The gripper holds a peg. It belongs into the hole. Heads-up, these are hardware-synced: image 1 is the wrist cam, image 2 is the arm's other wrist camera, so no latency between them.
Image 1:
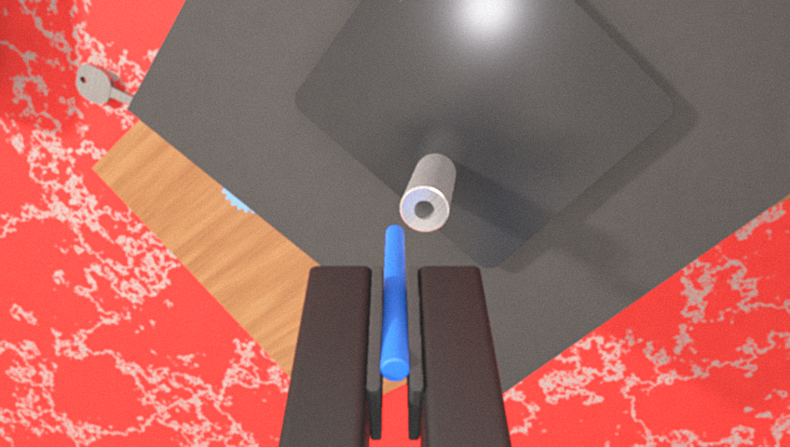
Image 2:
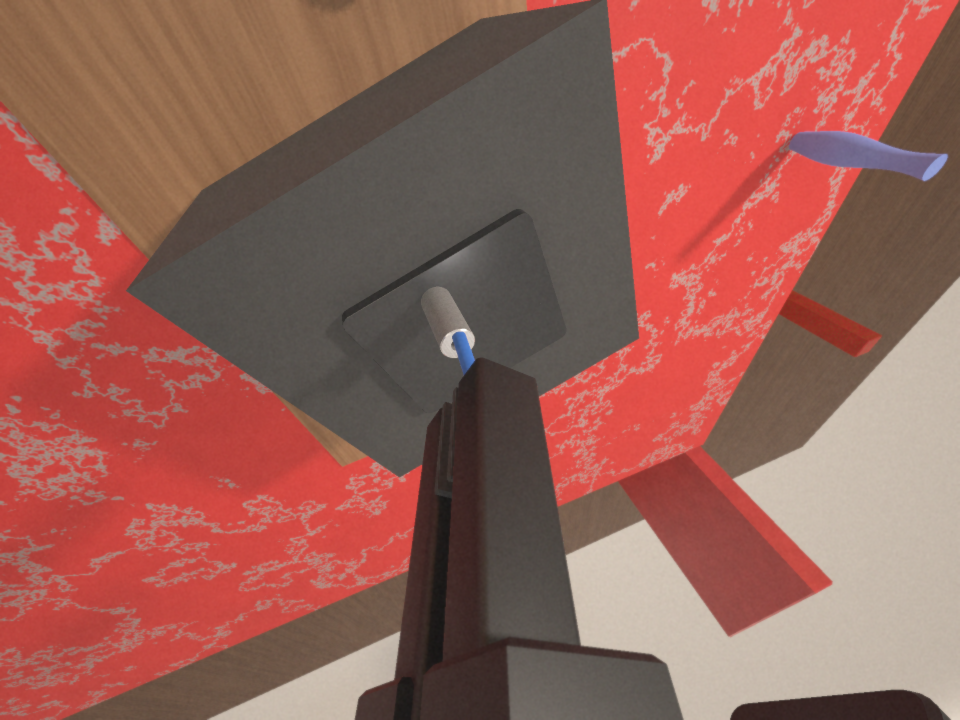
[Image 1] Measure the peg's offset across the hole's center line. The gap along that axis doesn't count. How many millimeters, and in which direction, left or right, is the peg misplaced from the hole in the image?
5.1 mm, left

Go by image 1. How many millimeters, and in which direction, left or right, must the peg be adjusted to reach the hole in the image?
5.1 mm, right

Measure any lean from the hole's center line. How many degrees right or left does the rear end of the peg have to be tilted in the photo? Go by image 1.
9° left.

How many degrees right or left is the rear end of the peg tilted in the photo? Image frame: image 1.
9° right.

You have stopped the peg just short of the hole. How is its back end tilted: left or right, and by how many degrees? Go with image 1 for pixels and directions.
Right, 9°

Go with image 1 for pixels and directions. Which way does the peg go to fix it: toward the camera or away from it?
Toward the camera, 6.5 mm.

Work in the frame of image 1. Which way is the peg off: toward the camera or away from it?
Away from the camera, 6.5 mm.

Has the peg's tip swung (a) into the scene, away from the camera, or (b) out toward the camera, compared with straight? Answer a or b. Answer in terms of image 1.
a

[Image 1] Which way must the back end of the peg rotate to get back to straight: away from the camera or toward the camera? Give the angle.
Away from the camera, 4°

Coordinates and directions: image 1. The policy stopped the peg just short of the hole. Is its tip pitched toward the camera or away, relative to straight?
Its tip is pitched away from the camera.
